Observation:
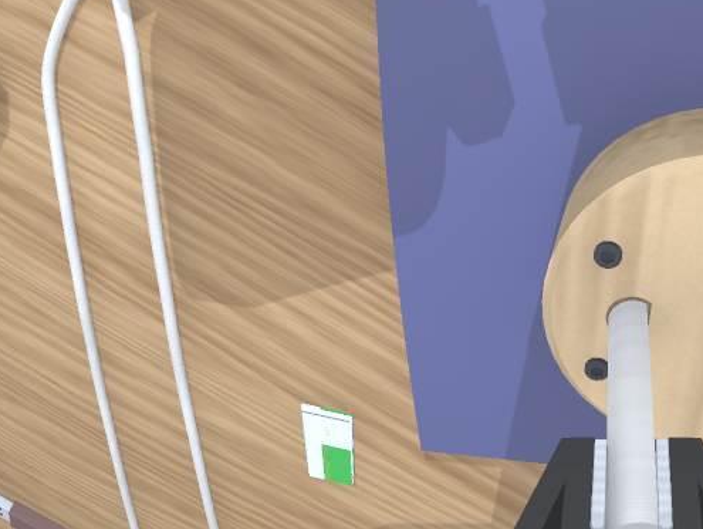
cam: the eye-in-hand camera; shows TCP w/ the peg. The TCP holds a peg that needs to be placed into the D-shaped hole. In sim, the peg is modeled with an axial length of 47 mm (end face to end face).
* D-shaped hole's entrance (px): (632, 319)
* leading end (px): (632, 320)
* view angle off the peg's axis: 37 degrees
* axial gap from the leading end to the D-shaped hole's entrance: 0.4 mm
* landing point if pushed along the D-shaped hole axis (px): (632, 319)
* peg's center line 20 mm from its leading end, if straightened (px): (625, 396)
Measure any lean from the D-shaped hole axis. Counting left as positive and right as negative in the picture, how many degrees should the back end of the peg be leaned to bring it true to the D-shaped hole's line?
4°
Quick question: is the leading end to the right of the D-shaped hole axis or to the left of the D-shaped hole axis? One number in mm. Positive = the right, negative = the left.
0.0
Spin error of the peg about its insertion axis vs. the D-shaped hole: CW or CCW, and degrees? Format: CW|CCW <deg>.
CCW 6
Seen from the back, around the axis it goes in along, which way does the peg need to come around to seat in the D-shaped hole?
Clockwise
